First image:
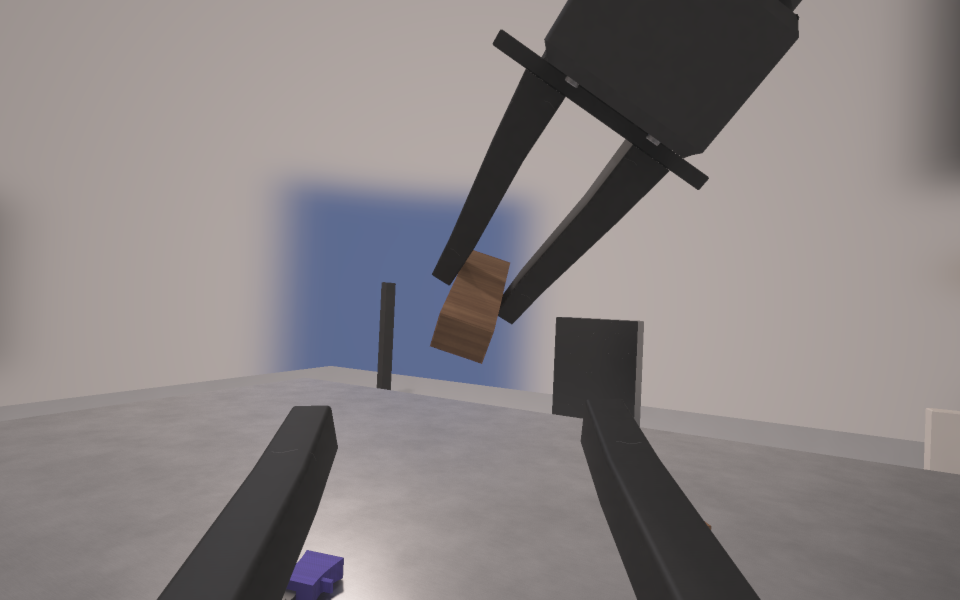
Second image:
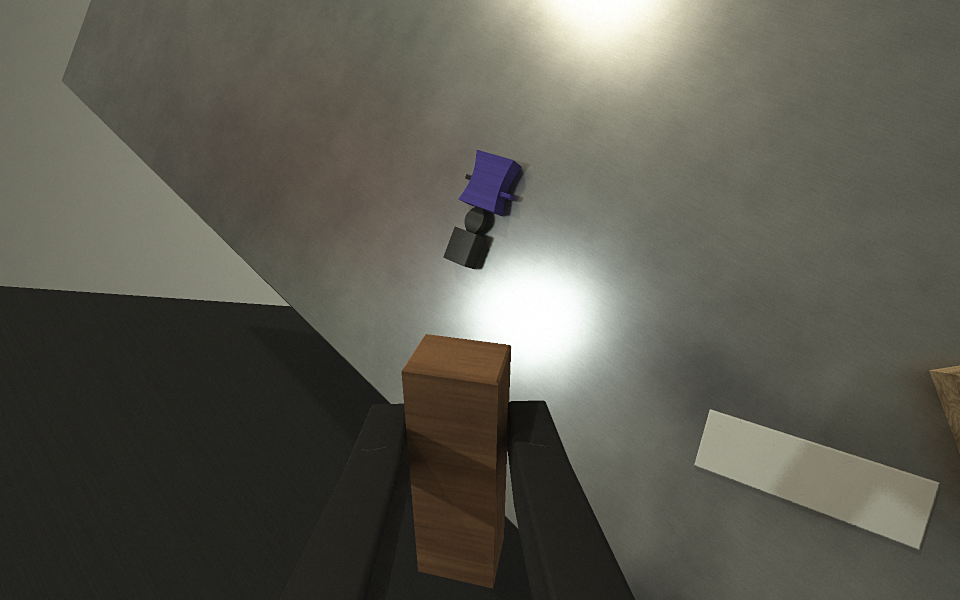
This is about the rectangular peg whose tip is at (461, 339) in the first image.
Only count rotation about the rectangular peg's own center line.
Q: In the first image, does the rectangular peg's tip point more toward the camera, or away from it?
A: toward
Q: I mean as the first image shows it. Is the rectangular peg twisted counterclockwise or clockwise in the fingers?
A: counterclockwise
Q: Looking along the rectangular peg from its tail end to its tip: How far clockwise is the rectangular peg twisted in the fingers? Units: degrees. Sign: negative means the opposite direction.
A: 15
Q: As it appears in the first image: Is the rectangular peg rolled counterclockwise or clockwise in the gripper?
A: counterclockwise
